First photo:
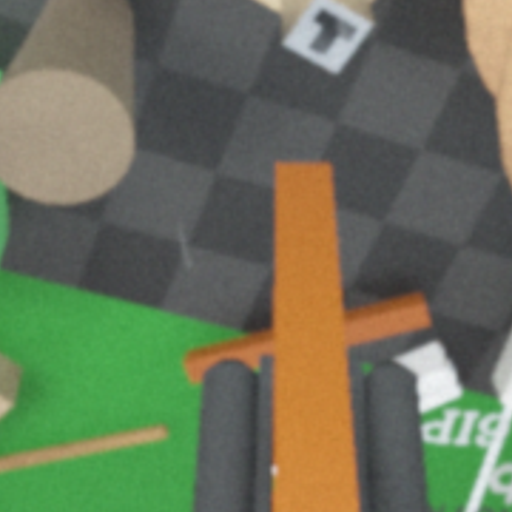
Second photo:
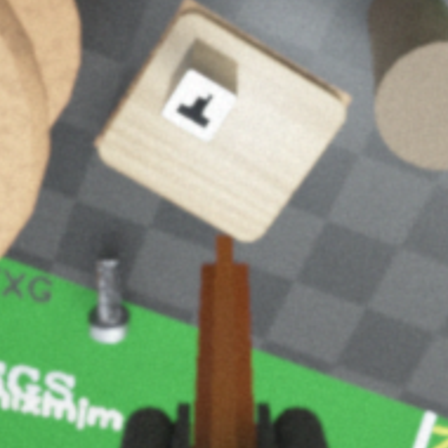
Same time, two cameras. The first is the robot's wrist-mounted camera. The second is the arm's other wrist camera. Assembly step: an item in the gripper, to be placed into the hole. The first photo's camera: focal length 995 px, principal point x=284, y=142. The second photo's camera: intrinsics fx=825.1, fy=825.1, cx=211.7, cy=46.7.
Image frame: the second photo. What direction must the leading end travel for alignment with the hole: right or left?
Left
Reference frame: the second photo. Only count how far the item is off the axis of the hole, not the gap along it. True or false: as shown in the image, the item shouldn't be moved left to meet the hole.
False
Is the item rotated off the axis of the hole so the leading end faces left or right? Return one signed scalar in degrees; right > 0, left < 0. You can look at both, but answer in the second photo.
-1
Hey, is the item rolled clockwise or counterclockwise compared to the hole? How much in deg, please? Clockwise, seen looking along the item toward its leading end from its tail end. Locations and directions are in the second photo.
Counterclockwise, 32 degrees
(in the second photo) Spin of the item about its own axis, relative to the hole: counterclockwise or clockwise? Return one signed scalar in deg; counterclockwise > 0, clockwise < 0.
32
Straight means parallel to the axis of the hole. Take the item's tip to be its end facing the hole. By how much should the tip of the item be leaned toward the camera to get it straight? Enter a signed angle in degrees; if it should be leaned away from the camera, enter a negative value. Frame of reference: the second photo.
-2°
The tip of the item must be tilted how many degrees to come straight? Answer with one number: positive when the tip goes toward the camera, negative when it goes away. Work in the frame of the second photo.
-2°
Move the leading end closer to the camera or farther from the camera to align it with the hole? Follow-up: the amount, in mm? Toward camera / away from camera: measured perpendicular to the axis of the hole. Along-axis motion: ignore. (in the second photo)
Closer, 5 mm
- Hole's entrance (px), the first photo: x=327, y=35
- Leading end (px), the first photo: x=302, y=185
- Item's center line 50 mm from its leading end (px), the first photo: x=310, y=409
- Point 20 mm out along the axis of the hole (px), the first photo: x=333, y=79
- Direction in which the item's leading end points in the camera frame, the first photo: [0.00, -0.51, 0.86]
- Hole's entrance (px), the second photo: x=199, y=106
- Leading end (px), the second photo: x=224, y=255
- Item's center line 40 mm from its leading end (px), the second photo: x=224, y=412
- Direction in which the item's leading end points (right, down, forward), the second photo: [0.02, -0.32, 0.95]
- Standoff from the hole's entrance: 65 mm
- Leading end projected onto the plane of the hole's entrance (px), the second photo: x=230, y=126
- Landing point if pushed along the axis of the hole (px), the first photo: x=291, y=13
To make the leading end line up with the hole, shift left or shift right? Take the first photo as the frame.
Right
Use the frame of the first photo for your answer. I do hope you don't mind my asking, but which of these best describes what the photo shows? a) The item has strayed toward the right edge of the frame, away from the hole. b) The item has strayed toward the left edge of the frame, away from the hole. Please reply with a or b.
b
